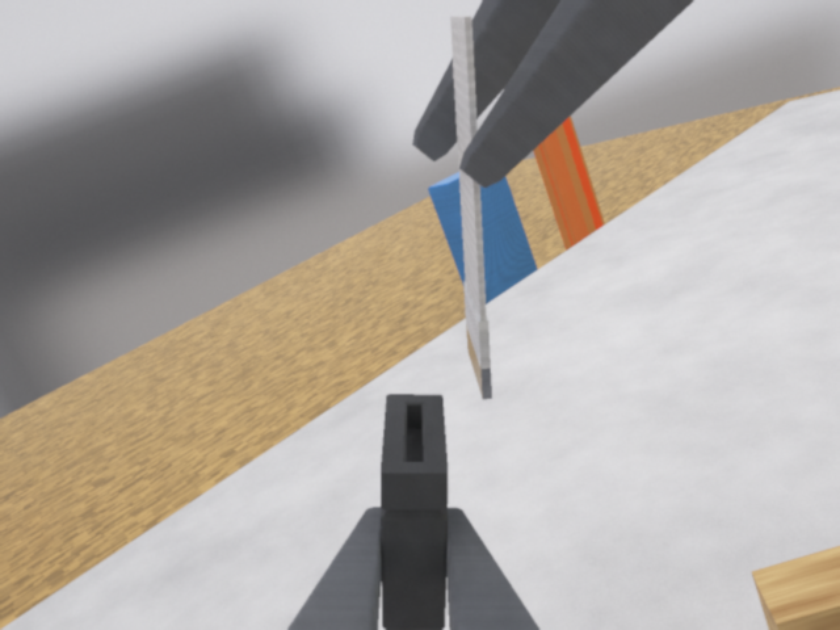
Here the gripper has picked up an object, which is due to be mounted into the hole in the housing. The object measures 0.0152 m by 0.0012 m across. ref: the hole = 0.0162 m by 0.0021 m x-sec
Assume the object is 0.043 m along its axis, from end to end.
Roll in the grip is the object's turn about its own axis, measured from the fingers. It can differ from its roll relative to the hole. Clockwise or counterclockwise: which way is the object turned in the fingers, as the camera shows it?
clockwise
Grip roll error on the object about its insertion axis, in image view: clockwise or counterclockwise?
clockwise
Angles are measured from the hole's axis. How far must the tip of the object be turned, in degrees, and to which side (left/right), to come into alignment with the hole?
4.5 degrees, left
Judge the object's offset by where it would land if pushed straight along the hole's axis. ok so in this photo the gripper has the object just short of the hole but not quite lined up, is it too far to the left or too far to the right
too far to the right
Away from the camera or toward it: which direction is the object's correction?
Toward the camera.
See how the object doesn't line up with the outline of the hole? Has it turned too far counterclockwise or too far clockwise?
counterclockwise
